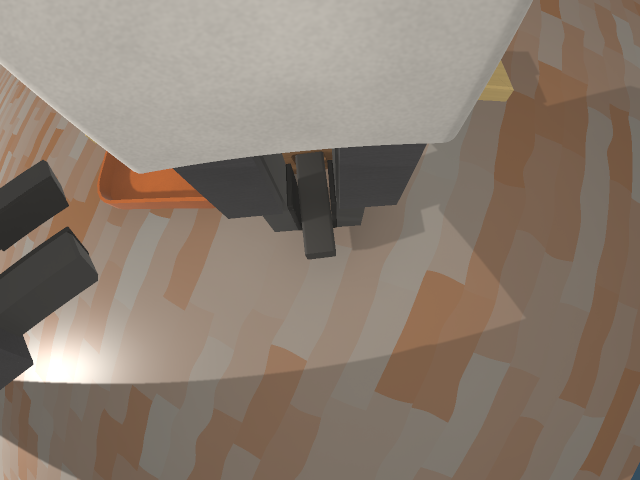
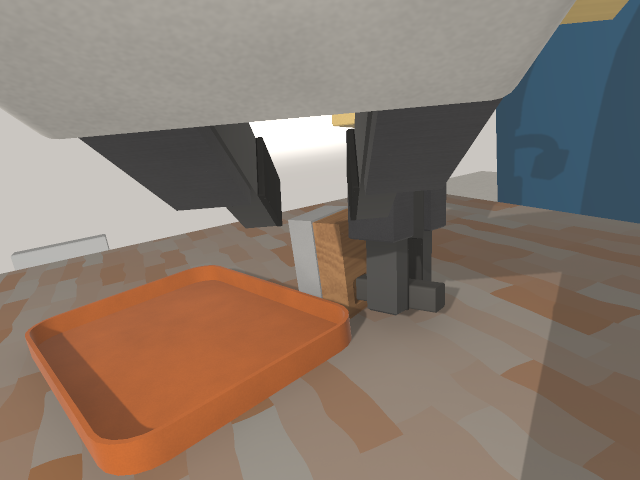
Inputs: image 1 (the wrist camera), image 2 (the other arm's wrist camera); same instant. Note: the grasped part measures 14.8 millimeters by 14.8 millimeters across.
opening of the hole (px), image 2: [361, 288]
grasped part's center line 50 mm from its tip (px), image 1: [320, 249]
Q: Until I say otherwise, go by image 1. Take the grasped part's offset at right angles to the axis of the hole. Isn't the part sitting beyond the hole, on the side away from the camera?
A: No
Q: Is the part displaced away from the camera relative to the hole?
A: No
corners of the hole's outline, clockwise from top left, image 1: [290, 155], [321, 150], [327, 164], [298, 168]
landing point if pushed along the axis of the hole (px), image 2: [361, 286]
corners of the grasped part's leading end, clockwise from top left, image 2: [355, 277], [367, 272], [368, 294], [356, 300]
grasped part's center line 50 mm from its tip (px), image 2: [435, 296]
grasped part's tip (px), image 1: [310, 159]
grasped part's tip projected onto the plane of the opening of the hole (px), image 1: [310, 158]
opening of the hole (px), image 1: [309, 159]
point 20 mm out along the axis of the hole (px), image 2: [388, 293]
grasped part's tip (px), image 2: [362, 286]
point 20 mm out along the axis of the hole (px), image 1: [312, 193]
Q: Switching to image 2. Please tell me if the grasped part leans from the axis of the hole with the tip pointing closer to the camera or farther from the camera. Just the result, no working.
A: closer
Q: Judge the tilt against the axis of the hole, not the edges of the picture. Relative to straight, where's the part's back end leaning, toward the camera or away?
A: It's leaning away from the camera.
